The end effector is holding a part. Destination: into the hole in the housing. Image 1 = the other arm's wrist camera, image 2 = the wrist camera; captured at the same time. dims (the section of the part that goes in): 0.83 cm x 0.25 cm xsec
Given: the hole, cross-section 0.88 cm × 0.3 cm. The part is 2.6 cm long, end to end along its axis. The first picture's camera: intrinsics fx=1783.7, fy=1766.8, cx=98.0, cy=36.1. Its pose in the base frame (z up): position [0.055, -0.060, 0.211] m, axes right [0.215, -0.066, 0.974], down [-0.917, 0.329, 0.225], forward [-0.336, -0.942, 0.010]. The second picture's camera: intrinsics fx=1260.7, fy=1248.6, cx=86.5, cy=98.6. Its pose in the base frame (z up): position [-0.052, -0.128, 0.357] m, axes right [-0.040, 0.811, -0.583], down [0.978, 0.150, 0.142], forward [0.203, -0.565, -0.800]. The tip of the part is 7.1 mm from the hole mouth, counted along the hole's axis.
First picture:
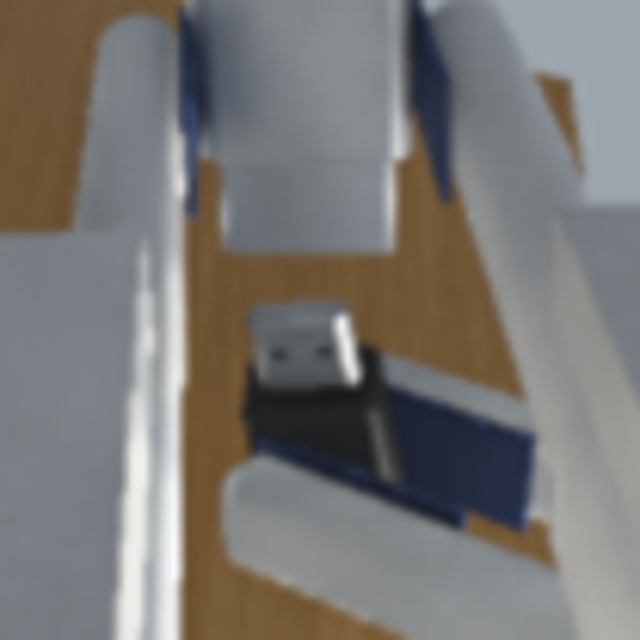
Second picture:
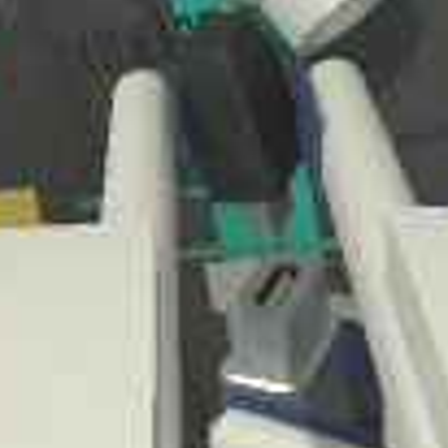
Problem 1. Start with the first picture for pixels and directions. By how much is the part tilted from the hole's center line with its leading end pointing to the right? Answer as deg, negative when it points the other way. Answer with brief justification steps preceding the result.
Leading end at [295, 310]
10 mm back along its center line: [316, 406]
If it were straight, that would be at [300, 418]
The difference has a component of 16.3 px to the right
At about 12.23 px/mm, that's 16.3 / 12.23 = 1.3 mm
Its rear end leans asin(1.3 / 10) = 7° that way, so its leading end points to the left
Final answer: -7
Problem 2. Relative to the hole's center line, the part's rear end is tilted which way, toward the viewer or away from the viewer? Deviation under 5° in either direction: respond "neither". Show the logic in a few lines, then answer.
Leading end at [295, 310]
10 mm back along its center line: [316, 406]
If it were straight, that would be at [300, 418]
The difference has a component of 9.6 px away from the viewer
At about 6.39 px/mm, that's 9.6 / 6.39 = 1.5 mm
Its rear end leans asin(1.5 / 10) = 9° that way, so its leading end points toward the viewer
Final answer: away
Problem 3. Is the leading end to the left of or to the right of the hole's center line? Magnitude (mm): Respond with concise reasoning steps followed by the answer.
Leading end at [295, 310], hole at [310, 231]
Gap along the axis ≈ 7.1 mm
Pushed straight in, it lands at [291, 231]
Its miss has a component of 19.1 px to the left
Scale that way ≈ 12.78 px/mm
Offset = 19.1 / 12.78 = 1.5 mm
Final answer: left, 1.5 mm
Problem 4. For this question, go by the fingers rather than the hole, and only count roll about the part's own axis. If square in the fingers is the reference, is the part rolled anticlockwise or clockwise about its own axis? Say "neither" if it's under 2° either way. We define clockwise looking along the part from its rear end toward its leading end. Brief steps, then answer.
Across its leading end, its midline runs from [245, 314] to [346, 306]
Square in the fingers, that would run from [251, 301] to [340, 320]
So it's rolled about 24° clockwise
Final answer: clockwise
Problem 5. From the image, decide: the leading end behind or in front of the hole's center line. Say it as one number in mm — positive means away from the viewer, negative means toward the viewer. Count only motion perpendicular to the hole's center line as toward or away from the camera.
0.2
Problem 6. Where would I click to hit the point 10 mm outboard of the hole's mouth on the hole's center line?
[315, 343]
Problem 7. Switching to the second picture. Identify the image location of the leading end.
[277, 225]
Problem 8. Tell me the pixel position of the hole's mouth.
[277, 284]
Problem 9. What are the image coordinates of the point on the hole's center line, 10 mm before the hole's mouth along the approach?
[271, 210]
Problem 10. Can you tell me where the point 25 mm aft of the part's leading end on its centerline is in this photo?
[214, 35]
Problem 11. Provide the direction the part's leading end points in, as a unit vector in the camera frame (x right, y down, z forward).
[0.33, 0.84, 0.43]
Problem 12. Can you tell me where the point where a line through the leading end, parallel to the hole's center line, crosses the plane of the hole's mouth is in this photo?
[281, 277]
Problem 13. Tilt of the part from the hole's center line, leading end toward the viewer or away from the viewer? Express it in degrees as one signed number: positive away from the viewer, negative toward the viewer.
3
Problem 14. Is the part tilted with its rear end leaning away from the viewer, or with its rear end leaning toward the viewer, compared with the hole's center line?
toward
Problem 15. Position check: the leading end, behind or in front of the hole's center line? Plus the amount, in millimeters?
behind, 1.4 mm
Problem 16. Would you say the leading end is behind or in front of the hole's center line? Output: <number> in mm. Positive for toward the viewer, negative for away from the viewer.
-1.4
